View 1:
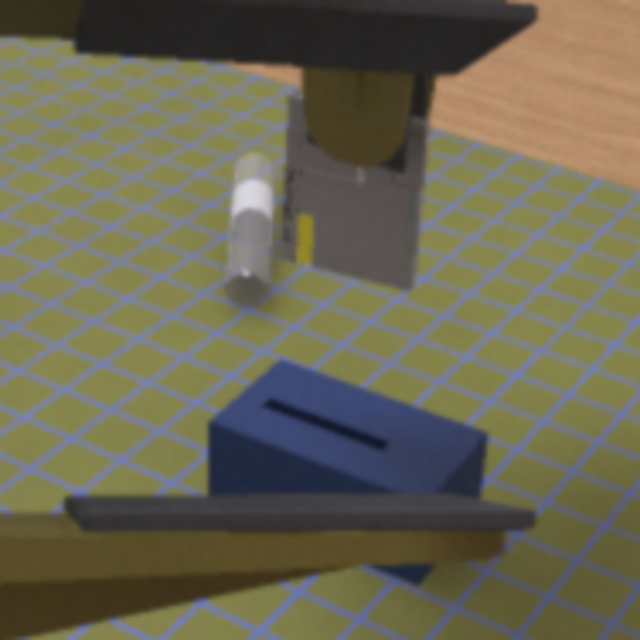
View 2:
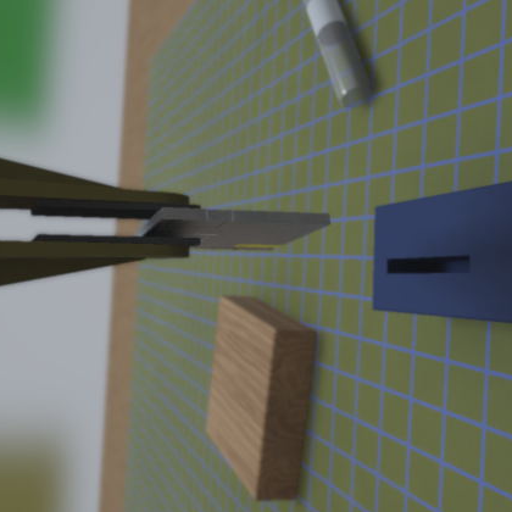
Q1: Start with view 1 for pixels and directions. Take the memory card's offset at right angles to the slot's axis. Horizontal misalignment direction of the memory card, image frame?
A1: right
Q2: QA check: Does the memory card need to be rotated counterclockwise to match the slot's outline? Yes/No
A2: No
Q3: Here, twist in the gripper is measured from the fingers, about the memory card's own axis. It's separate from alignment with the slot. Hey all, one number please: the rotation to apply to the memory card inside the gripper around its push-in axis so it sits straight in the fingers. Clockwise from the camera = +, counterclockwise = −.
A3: 9°
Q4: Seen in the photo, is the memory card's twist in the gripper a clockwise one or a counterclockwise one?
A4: It's a counterclockwise twist.
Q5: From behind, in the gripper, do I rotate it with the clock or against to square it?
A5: with
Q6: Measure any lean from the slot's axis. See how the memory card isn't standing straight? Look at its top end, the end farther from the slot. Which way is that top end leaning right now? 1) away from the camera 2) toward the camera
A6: 2
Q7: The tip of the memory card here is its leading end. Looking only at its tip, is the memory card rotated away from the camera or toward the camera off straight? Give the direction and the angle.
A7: Away from the camera, 3°
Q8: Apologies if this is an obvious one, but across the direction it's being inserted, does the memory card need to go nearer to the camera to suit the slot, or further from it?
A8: nearer
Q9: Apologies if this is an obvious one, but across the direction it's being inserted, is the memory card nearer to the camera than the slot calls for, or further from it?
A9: further
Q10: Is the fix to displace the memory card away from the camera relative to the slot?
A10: No
